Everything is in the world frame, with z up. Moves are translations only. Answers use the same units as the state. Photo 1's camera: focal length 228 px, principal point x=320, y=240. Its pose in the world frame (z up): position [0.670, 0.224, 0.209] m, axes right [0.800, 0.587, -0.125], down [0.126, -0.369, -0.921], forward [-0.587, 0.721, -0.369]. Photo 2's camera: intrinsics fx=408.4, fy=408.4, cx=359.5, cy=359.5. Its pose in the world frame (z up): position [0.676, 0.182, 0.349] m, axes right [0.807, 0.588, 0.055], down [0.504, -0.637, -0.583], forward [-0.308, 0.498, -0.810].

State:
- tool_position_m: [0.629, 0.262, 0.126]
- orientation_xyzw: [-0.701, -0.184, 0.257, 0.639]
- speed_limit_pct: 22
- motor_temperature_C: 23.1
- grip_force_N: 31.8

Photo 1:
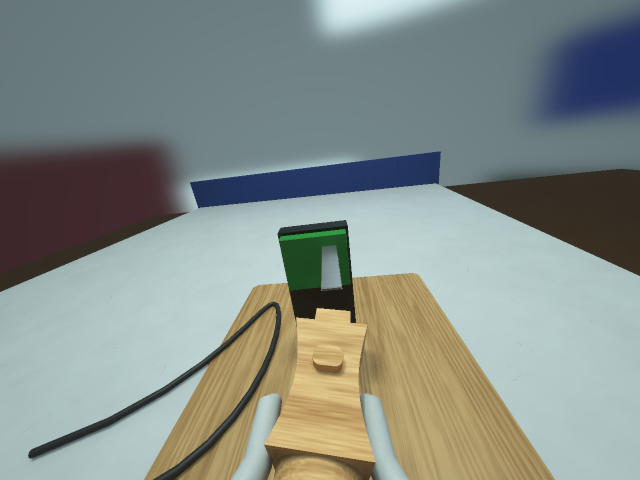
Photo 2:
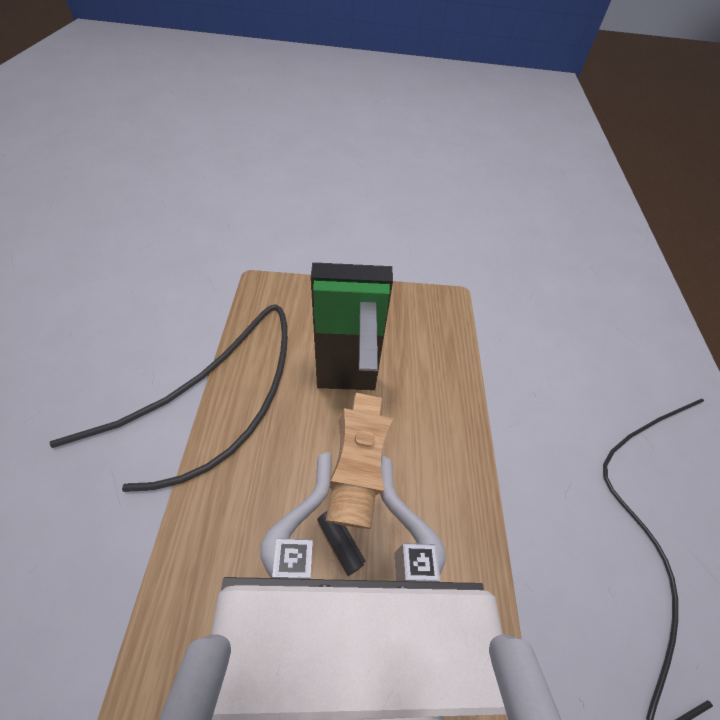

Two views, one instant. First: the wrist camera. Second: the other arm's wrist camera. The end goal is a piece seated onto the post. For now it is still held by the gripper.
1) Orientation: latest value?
[-0.701, -0.184, 0.257, 0.639]
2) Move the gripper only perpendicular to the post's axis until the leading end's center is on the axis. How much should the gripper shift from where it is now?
[0.000, 0.000, 0.002]
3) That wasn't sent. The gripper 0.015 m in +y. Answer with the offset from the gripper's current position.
[0.000, 0.015, 0.000]
